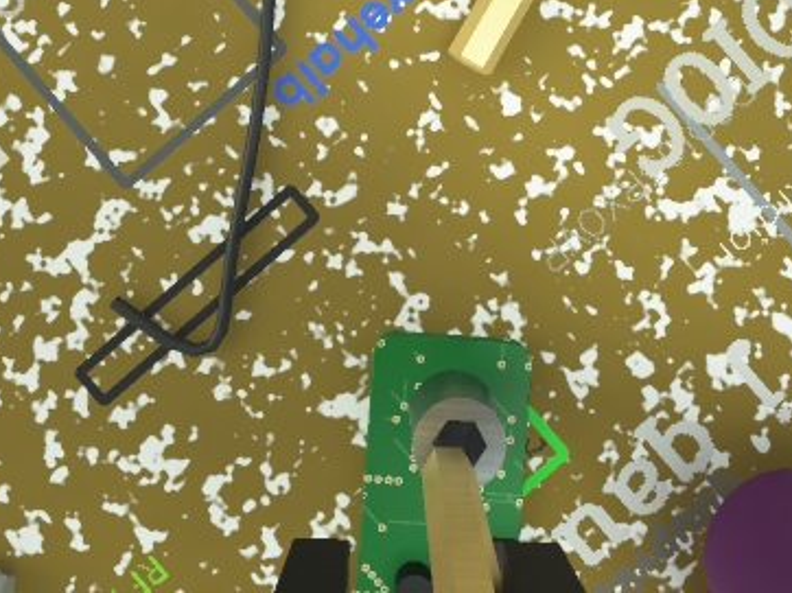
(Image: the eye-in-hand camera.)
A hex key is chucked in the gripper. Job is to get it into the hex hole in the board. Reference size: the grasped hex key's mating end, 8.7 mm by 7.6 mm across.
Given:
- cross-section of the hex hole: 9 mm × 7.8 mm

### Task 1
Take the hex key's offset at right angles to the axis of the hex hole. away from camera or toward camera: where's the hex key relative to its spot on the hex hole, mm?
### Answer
away from camera, 3.0 mm
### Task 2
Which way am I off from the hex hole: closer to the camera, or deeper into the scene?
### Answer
Deeper into the scene.
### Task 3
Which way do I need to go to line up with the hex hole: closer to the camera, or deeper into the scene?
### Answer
Closer to the camera.
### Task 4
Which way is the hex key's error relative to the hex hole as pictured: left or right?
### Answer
Left
